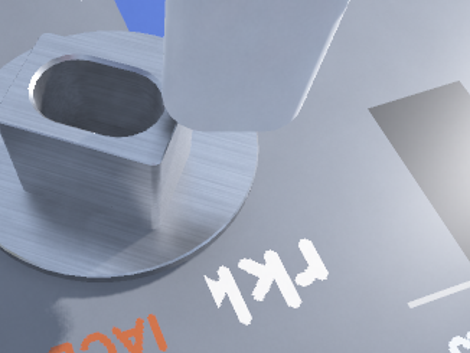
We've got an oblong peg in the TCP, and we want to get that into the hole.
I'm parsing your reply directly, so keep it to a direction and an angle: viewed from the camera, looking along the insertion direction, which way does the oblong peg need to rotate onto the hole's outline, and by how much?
clockwise 20°
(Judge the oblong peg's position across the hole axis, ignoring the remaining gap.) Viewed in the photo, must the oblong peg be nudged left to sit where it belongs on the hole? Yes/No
Yes
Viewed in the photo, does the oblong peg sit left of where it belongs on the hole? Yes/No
No
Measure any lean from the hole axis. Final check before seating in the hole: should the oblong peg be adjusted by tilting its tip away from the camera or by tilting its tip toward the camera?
It should be adjusted by tilting its tip 6° toward the camera.
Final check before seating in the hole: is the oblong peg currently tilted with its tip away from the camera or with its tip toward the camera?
It is tilted with its tip 6° away from the camera.
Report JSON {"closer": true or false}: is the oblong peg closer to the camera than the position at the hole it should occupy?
{"closer": true}
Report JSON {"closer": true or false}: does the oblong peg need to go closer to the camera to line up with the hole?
{"closer": false}
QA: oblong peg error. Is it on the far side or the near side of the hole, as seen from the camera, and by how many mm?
Near side, 5 mm
